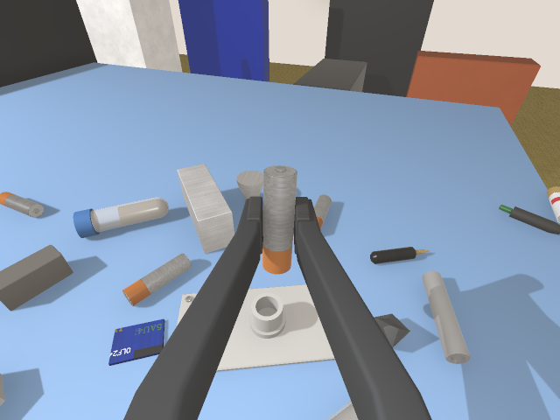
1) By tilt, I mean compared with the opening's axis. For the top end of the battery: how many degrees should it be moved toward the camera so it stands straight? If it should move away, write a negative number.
+11°
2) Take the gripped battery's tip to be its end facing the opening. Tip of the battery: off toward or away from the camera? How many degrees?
Toward, 11°
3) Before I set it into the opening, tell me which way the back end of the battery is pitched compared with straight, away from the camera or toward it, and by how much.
Away from the camera by 11°
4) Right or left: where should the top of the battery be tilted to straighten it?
left
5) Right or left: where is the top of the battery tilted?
right
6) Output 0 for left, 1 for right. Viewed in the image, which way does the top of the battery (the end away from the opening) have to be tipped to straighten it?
0
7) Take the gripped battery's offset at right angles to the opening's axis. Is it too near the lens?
Yes
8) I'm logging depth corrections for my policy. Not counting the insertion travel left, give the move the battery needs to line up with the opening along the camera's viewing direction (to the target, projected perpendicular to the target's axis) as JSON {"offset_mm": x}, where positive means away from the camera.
{"offset_mm": 14}
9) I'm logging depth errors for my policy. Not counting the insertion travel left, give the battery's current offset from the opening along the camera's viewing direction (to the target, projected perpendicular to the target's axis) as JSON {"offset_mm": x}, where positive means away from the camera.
{"offset_mm": -14}
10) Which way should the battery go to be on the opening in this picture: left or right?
left
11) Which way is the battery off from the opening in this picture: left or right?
right
